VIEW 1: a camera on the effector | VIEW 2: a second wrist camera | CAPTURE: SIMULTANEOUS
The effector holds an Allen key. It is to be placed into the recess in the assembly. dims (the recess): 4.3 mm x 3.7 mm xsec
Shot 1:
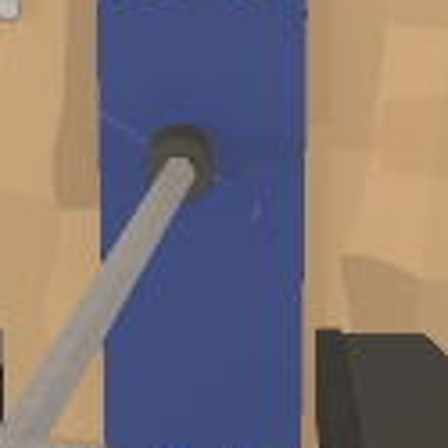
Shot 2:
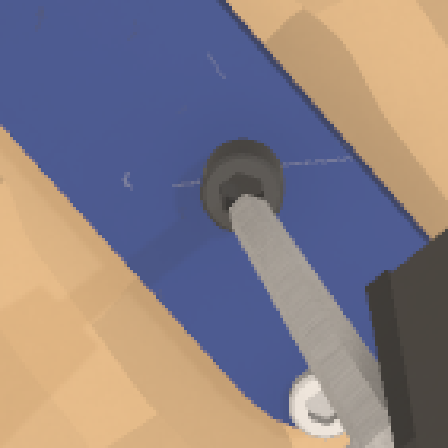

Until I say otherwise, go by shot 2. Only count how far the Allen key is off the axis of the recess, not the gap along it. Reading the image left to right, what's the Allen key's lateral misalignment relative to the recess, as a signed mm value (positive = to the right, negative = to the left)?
+0.7 mm

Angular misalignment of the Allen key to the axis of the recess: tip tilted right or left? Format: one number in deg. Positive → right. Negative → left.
-8

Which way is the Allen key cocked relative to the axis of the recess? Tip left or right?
left

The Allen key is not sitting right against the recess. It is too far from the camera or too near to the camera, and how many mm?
Too far from the camera, by 0.8 mm.

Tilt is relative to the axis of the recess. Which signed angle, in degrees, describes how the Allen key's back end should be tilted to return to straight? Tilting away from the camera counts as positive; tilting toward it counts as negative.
+6°

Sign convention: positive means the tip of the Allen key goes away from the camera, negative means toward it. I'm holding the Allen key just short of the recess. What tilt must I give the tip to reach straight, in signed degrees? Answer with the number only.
-6
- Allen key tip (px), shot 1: [179, 172]
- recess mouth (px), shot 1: [179, 172]
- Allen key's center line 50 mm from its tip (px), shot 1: [53, 383]
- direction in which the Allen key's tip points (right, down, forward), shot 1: [0.16, -0.24, 0.96]
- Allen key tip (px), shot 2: [248, 214]
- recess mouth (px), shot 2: [241, 194]
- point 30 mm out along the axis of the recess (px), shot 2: [232, 314]
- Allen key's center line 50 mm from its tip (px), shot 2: [351, 379]
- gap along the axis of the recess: 3.1 mm
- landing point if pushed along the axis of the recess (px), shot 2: [249, 203]
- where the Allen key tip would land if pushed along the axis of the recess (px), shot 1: [179, 162]
